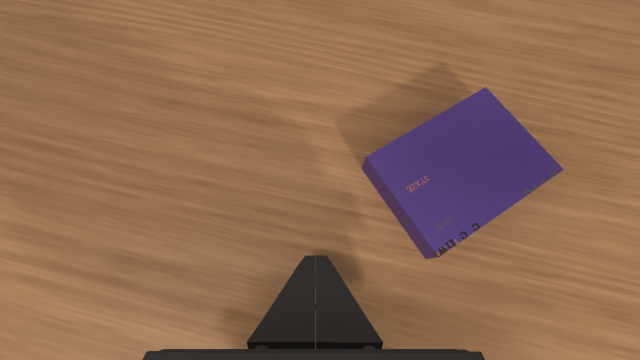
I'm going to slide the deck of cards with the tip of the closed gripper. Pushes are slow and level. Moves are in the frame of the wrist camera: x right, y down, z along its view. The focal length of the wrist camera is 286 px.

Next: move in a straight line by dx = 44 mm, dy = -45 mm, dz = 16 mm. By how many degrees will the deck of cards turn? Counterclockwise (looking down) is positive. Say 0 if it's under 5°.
-7

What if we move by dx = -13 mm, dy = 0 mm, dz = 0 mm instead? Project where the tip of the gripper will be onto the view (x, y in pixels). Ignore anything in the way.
[290, 257]

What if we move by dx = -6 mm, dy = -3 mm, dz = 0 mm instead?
[304, 251]
